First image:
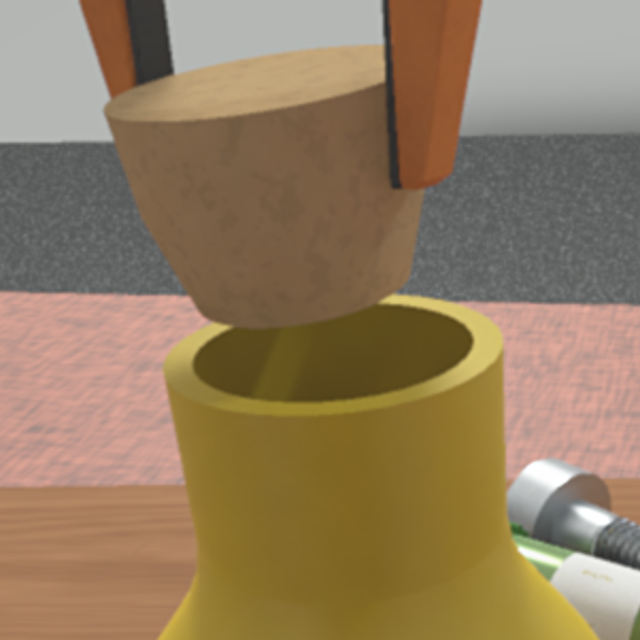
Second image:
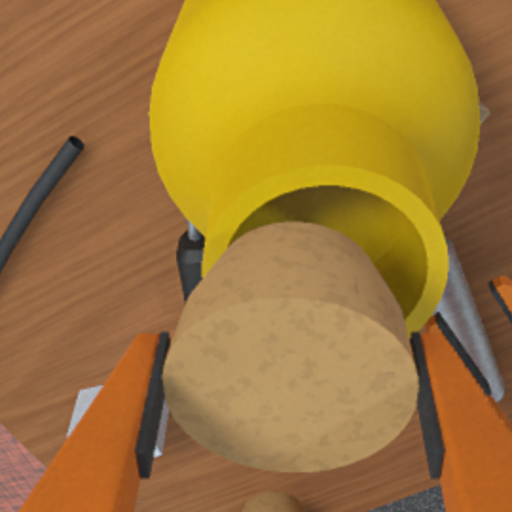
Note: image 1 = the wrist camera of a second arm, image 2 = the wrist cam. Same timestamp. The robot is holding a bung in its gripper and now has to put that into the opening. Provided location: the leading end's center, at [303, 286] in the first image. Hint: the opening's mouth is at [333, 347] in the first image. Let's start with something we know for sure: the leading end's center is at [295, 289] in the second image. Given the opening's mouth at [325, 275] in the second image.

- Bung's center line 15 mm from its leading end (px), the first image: [278, 156]
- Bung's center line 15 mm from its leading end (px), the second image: [291, 355]
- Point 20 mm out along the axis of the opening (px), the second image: [331, 353]
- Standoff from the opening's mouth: 6.3 mm
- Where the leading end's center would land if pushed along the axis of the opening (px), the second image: [294, 266]
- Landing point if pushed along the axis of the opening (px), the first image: [309, 337]
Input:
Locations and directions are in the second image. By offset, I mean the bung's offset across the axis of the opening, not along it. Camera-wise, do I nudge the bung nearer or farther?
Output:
farther
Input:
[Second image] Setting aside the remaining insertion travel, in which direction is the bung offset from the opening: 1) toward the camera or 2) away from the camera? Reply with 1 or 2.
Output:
1
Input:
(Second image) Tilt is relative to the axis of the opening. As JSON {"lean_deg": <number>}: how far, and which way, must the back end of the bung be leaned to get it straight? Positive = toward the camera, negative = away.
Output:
{"lean_deg": 3}
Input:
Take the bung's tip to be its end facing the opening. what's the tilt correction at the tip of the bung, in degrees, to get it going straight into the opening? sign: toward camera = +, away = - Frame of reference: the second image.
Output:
-3°
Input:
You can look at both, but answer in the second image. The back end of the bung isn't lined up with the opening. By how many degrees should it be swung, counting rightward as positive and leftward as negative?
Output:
+2°
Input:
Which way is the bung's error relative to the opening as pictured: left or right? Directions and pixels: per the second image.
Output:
Left
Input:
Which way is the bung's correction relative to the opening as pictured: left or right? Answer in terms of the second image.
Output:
Right
